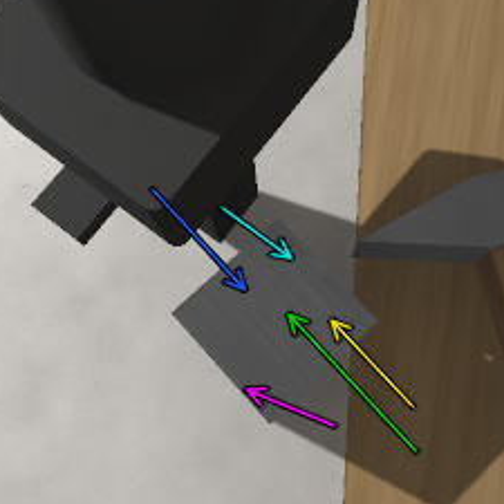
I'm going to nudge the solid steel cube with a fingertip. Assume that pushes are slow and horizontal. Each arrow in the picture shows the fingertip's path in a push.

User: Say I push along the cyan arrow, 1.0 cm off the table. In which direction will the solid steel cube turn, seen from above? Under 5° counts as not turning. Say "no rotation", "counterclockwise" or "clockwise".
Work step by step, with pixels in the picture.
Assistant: The push goes from (221, 207) to (290, 257).
In the picture, it goes mostly right.
The center of mass is at (274, 325). Projected to the push's height, it's at (275, 329).
The push's line passes above the center of mass.
Pushing right, above the center of mass, turns it clockwise.
Answer: clockwise
